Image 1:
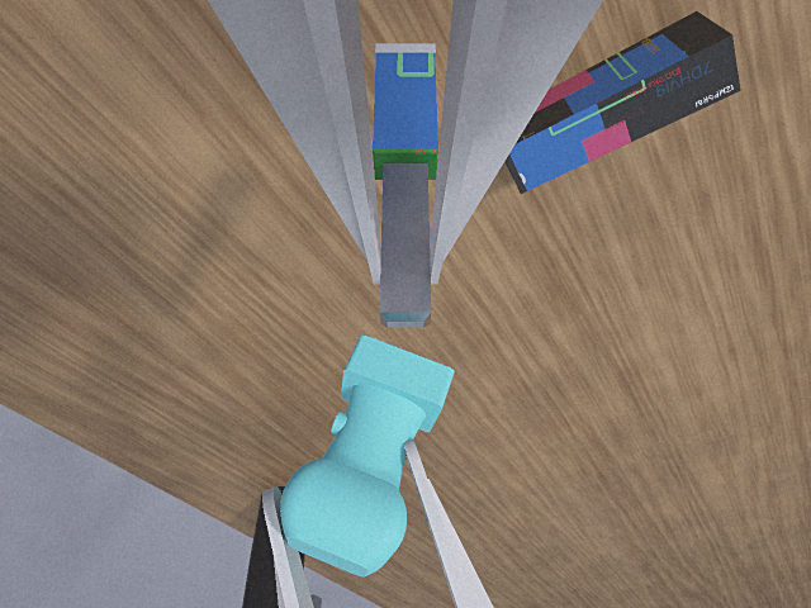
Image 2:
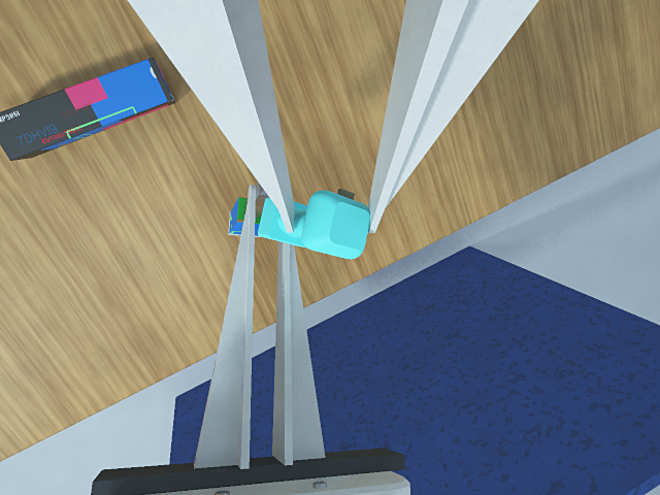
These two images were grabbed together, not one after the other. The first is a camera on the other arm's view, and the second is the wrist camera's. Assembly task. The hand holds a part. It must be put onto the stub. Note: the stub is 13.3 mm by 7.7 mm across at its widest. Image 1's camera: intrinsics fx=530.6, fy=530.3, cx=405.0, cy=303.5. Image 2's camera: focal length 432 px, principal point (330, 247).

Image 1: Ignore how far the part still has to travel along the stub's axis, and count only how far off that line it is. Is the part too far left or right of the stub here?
left
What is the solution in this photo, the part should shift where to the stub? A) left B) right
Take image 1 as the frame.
B
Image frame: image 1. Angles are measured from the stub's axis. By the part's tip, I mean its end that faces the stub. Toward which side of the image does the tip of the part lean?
Right
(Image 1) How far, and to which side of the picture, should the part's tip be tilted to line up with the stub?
19.2° to the left
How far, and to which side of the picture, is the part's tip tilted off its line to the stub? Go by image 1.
19.2° to the right
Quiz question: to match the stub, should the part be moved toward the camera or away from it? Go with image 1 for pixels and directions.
Away from it
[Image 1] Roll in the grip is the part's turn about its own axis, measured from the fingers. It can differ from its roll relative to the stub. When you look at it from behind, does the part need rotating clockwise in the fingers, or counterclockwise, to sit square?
counterclockwise
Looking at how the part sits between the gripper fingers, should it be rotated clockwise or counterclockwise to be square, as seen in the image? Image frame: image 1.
Counterclockwise
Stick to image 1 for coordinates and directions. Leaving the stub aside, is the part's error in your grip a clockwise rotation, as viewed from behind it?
Yes
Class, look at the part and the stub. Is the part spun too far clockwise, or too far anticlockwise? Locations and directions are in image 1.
clockwise
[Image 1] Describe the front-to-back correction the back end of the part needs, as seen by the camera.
Leaning away from the camera
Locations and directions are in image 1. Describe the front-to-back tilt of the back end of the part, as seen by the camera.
Leaning toward the camera
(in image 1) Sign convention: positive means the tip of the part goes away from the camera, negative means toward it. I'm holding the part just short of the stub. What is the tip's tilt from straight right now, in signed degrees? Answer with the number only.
10.0
